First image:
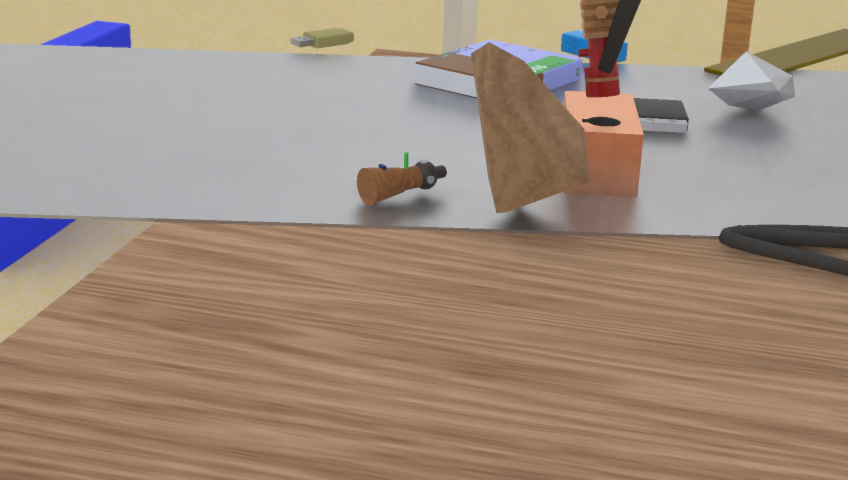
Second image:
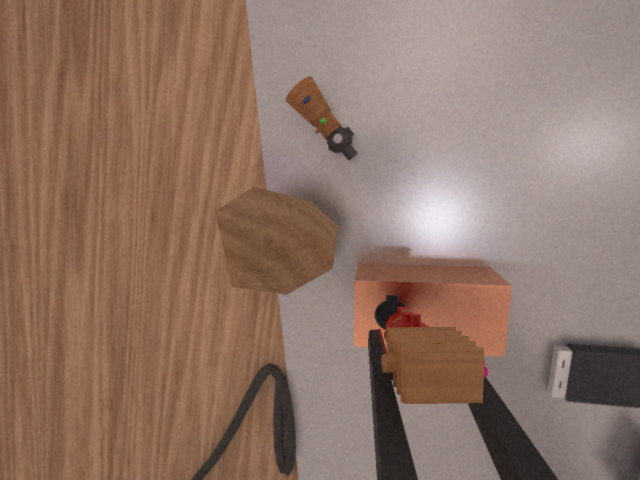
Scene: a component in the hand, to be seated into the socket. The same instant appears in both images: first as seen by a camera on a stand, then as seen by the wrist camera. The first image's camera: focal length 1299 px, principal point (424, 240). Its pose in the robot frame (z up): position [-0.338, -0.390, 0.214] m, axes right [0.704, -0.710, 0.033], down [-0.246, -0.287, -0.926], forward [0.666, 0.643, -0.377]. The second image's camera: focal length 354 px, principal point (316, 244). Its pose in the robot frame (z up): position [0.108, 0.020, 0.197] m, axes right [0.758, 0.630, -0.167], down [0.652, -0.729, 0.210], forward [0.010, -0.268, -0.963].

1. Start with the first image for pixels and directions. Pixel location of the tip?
(605, 95)
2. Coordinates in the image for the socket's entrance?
(603, 121)
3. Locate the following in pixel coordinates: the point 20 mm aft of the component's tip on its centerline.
(602, 54)
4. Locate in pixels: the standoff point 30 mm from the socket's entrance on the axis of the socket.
(609, 61)
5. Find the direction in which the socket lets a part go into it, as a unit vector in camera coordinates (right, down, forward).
[-0.03, 0.93, 0.38]
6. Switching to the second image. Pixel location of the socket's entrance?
(391, 315)
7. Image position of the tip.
(401, 326)
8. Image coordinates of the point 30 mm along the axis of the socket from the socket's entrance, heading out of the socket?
(394, 345)
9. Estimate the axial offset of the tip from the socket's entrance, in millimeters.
12.0
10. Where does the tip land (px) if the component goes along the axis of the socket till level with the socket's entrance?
(399, 316)
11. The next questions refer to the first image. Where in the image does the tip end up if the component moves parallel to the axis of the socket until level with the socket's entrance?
(603, 119)
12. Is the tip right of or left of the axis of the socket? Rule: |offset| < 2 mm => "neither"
neither
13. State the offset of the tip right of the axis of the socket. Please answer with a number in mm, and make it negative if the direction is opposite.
-0.3
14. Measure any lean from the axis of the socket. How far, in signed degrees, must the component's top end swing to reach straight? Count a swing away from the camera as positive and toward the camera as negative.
-10°
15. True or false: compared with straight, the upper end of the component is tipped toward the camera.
False
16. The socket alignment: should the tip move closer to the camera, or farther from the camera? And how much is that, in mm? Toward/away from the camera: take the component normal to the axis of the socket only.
3.8 mm closer
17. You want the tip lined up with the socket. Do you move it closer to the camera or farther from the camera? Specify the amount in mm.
3.8 mm closer
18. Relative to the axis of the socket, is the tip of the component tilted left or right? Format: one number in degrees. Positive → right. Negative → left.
+9
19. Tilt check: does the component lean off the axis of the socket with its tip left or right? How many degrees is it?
9° right
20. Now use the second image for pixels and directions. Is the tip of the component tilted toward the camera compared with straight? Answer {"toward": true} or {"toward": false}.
{"toward": false}
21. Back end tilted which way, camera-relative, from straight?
Toward the camera.
